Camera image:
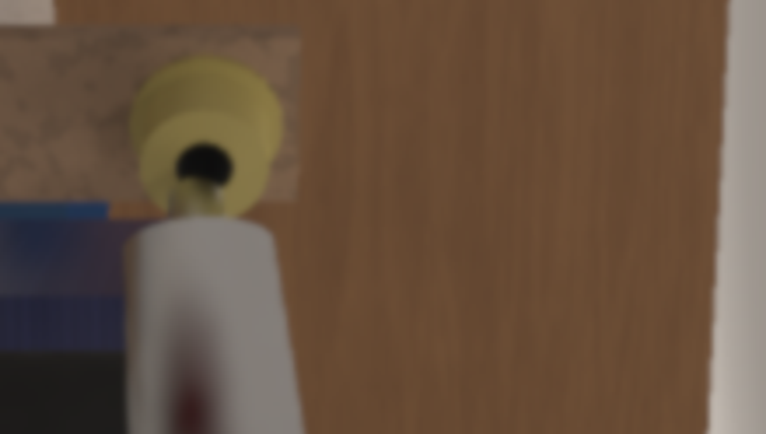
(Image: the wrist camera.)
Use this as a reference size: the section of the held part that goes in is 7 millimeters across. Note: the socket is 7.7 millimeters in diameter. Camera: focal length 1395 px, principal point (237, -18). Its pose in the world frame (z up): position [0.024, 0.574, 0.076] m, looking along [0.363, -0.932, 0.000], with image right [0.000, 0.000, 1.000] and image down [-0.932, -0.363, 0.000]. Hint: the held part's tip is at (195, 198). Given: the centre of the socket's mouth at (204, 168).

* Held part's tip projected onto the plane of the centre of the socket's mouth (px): (196, 182)
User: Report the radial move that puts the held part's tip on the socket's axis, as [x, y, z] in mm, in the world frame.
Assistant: [1.6, 1.6, 1.1]
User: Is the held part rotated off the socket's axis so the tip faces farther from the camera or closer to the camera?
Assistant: Closer
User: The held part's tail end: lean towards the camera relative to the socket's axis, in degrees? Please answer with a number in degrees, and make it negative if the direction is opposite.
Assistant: -5
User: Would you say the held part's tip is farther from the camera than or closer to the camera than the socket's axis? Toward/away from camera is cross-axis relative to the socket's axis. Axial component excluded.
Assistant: Farther
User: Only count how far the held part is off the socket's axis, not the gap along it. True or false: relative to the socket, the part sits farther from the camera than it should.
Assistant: True
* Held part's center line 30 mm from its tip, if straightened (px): (187, 350)
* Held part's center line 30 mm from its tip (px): (210, 370)
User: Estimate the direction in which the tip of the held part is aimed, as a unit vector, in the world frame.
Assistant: [0.77, -0.63, -0.08]
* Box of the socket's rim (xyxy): [174, 142, 233, 193]
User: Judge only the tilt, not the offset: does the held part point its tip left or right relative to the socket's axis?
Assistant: Left
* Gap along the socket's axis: 0.0037 m
